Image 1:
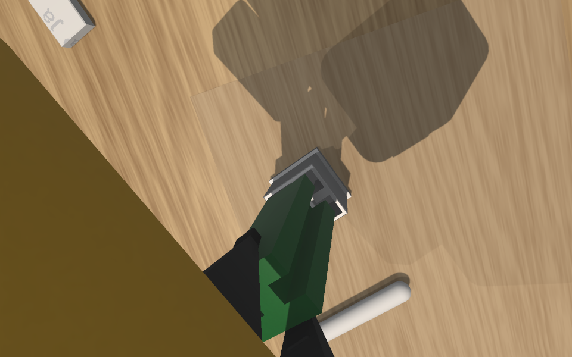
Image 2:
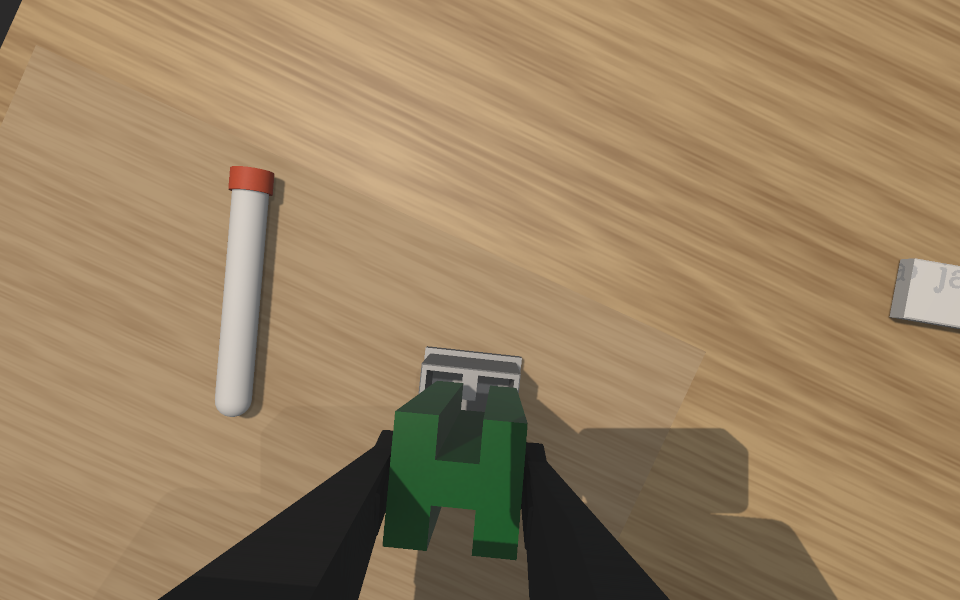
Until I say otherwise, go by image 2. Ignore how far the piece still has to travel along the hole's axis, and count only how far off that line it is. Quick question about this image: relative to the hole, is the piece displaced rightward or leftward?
It's displaced rightward.
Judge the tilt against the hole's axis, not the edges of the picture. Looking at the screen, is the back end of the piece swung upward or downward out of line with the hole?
upward
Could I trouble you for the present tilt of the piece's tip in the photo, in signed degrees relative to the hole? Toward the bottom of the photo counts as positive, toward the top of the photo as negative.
+5°
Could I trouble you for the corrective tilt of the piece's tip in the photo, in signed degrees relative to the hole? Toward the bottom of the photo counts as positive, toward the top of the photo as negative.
-5°
